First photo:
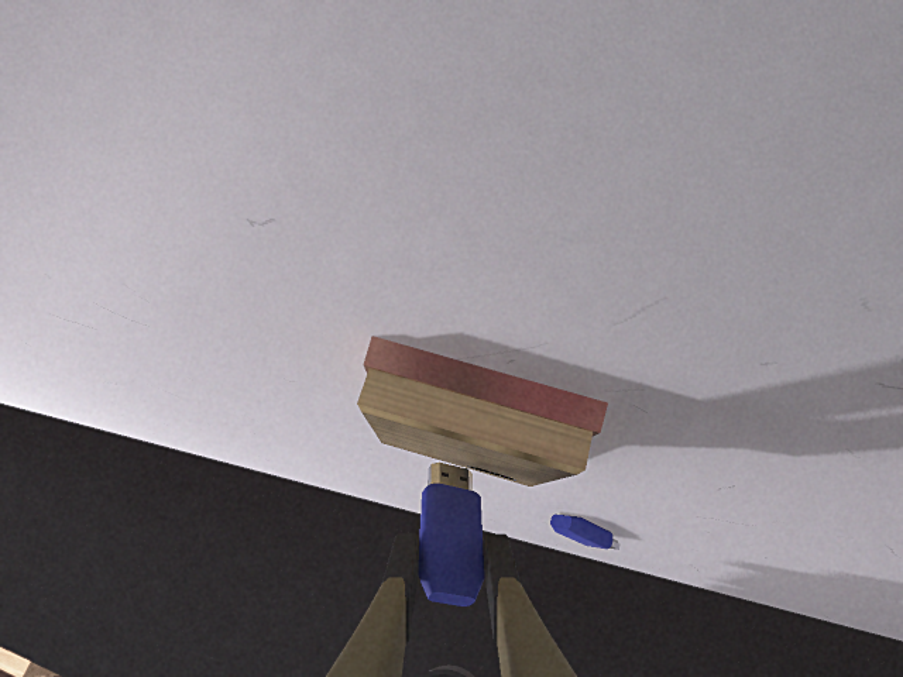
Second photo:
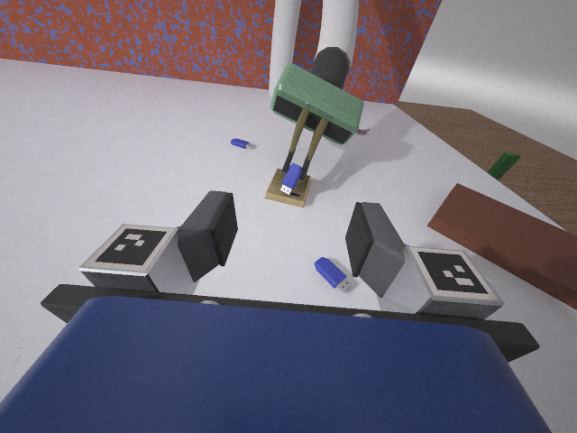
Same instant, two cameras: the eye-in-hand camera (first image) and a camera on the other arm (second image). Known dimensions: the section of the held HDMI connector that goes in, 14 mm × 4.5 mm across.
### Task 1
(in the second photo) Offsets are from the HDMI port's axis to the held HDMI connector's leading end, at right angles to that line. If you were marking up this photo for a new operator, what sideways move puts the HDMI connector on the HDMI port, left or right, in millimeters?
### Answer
Right, 13 mm
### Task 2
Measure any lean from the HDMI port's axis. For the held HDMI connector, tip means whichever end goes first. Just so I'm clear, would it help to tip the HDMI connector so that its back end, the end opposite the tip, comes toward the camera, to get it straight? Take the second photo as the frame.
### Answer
Yes
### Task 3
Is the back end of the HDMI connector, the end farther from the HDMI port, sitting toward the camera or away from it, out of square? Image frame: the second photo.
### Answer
Away from it
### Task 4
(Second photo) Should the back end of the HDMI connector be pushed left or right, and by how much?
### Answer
Left, 16°
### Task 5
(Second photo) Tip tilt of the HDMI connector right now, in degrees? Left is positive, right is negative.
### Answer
+16°
